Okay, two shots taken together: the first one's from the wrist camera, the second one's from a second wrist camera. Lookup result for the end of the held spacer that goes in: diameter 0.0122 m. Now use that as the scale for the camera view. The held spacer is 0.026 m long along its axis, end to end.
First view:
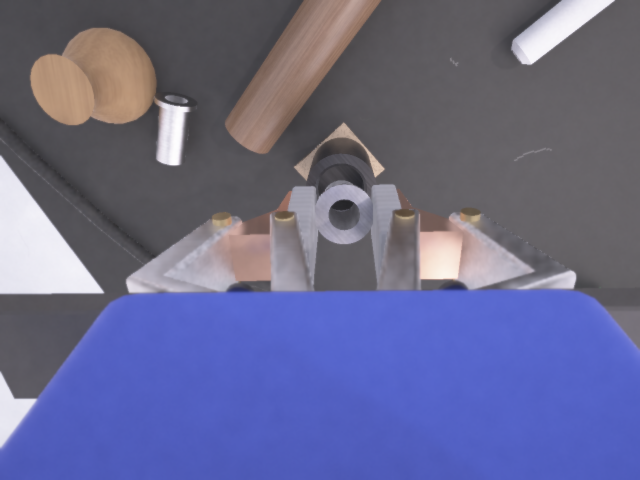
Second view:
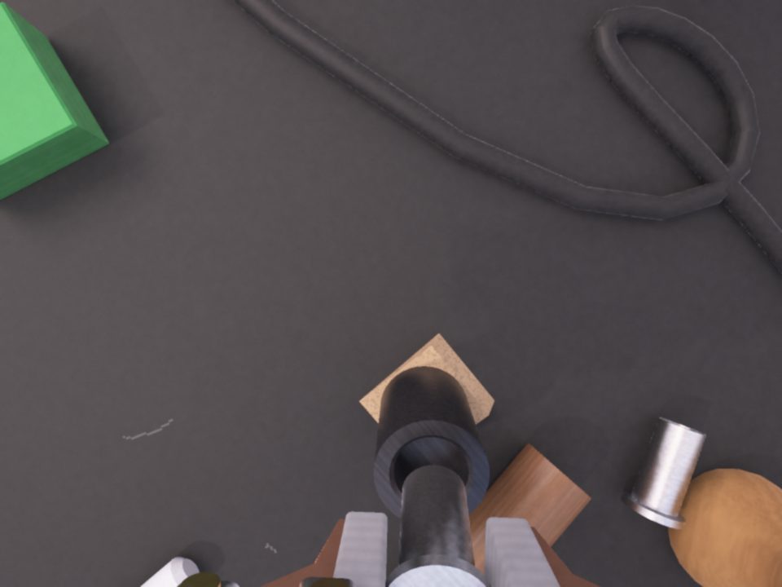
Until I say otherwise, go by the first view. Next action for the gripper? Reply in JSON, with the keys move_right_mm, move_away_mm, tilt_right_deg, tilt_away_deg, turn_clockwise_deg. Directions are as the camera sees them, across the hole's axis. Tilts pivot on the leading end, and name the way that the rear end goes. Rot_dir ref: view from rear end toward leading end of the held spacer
{"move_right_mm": -0.1, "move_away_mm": -1.1, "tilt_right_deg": -2, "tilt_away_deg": 7, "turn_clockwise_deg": 0}
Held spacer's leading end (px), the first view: (341, 198)
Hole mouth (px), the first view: (341, 189)
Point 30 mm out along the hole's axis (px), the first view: (340, 217)
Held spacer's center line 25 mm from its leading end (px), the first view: (344, 214)
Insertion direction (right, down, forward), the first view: [0.04, -0.37, 0.93]
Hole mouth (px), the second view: (431, 474)
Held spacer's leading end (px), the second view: (433, 492)
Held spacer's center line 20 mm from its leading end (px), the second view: (436, 577)
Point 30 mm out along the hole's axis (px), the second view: (442, 578)
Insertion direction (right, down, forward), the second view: [0.04, -0.18, 0.98]
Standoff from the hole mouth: 8.3 mm
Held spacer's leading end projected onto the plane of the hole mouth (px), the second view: (431, 469)
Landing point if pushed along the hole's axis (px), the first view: (341, 192)
